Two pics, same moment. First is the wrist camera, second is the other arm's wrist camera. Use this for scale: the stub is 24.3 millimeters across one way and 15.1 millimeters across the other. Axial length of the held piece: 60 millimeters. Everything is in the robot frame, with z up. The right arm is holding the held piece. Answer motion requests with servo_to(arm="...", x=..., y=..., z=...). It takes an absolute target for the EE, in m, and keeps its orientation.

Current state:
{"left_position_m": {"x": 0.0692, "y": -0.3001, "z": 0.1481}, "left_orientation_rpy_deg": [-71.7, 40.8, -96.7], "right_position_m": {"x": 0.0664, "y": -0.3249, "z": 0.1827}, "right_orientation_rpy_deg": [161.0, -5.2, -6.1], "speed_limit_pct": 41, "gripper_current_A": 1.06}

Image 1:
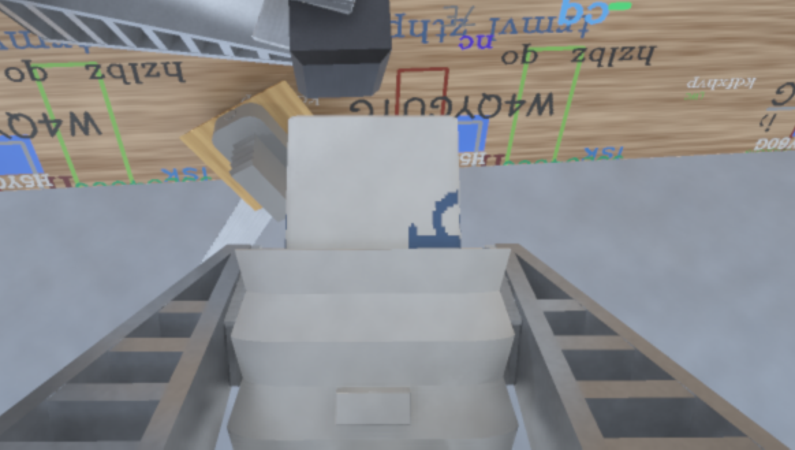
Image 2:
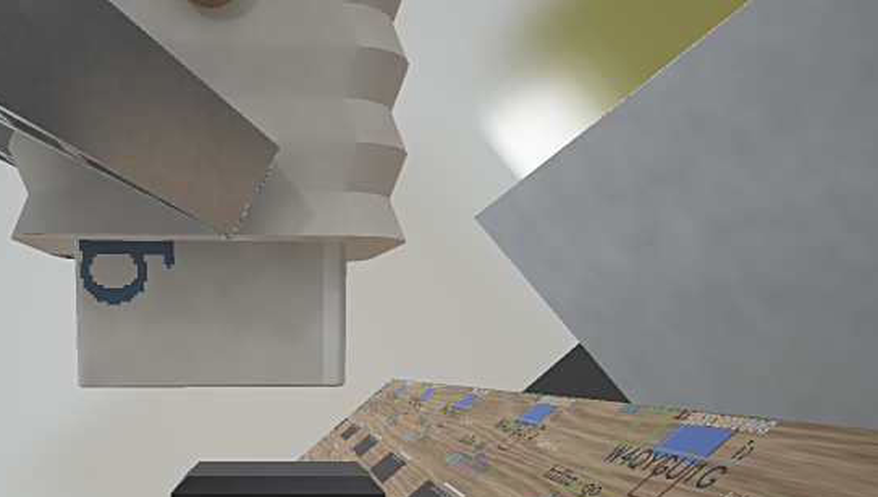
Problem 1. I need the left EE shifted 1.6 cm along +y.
servo_to(arm="left", x=0.0692, y=-0.2841, z=0.1481)

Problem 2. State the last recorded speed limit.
41%
